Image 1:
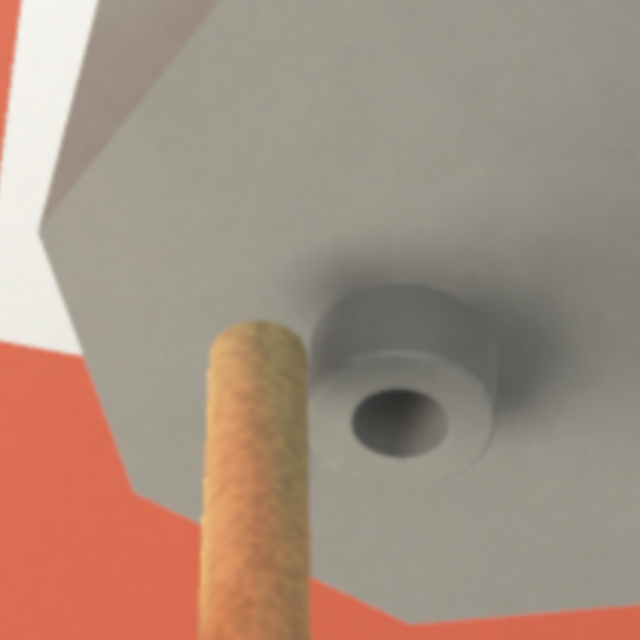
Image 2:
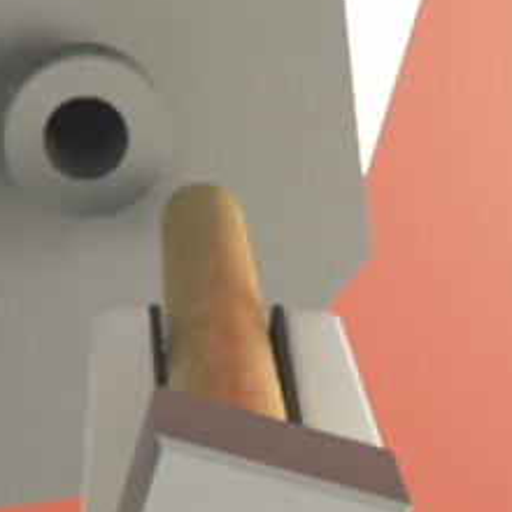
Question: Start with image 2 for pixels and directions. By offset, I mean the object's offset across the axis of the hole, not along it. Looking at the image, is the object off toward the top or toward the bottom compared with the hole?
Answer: It's off toward the bottom of the image.
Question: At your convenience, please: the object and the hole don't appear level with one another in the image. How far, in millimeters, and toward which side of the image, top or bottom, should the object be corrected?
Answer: Toward the top, 8 mm
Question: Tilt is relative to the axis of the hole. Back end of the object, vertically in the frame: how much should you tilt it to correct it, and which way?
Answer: 2.3°, up
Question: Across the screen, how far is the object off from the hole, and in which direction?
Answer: 11 mm to the right
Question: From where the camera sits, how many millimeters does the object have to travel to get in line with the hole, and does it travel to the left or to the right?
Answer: 11 mm, to the left
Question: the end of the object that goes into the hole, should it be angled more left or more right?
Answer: left
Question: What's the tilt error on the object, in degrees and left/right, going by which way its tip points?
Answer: 4.5° right
